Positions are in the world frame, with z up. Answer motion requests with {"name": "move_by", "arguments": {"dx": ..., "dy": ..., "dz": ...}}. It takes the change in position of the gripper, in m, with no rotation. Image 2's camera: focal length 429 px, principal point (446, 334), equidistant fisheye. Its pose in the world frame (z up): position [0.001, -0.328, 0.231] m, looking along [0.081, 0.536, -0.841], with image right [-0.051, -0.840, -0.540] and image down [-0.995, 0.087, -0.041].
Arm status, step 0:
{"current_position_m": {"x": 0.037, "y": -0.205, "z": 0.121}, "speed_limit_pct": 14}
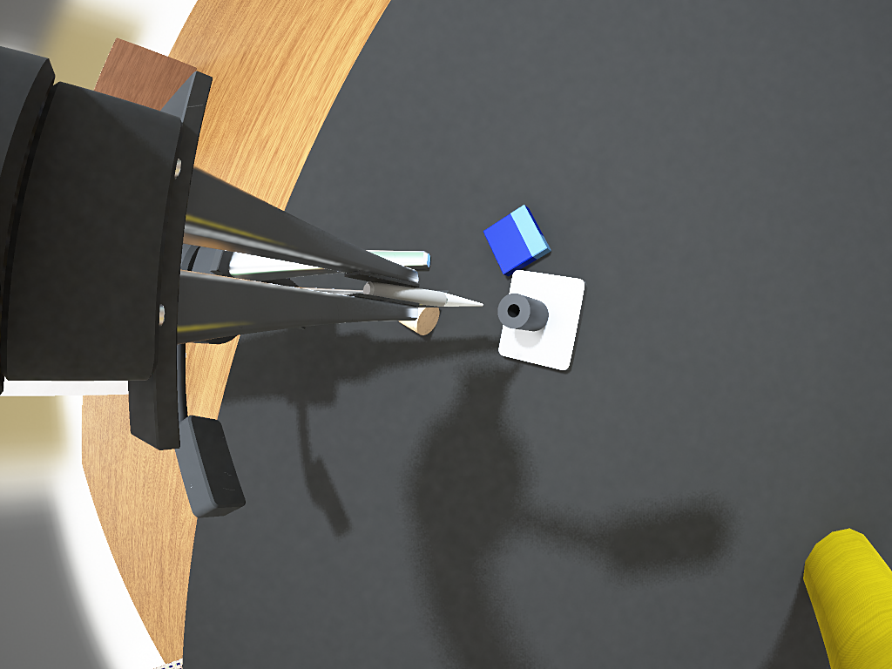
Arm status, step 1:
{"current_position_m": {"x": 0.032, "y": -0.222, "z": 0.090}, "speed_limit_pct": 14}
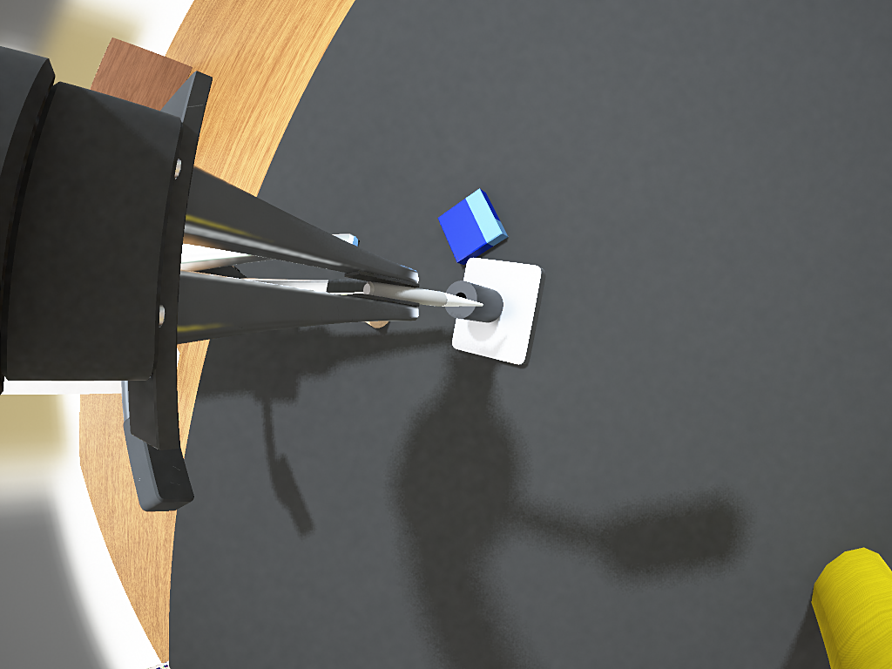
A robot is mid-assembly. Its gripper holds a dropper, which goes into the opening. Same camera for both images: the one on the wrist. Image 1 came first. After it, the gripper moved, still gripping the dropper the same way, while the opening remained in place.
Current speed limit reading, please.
14%
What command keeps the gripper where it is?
{"name": "move_by", "arguments": {"dx": 0.000, "dy": 0.000, "dz": 0.000}}
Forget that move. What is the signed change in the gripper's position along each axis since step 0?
{"x": -0.005, "y": -0.017, "z": -0.031}
